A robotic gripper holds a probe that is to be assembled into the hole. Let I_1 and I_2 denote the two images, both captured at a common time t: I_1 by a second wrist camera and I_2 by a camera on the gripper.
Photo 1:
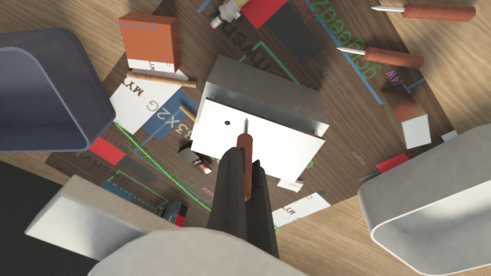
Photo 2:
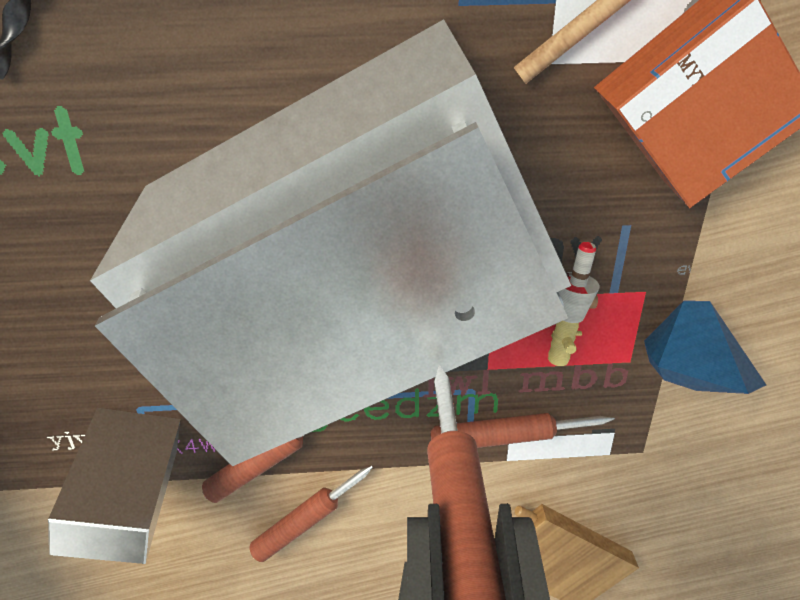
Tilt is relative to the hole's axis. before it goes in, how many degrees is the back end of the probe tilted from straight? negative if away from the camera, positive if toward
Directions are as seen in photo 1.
+2°
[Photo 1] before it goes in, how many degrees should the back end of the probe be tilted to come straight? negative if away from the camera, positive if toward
-2°
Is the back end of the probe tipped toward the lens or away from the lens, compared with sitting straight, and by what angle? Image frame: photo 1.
Toward the lens, 2°
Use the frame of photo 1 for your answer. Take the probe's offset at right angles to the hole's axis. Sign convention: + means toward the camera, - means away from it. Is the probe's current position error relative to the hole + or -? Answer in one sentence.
The error is +.
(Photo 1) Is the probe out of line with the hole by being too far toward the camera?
Yes
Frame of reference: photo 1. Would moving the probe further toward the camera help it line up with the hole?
No
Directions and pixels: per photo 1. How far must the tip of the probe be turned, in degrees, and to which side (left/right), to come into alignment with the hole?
2 degrees, right
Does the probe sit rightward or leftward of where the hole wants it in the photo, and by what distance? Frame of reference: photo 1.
Rightward, 12.8 mm
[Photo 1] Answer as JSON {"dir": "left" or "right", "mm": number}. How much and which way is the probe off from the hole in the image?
{"dir": "right", "mm": 12.8}
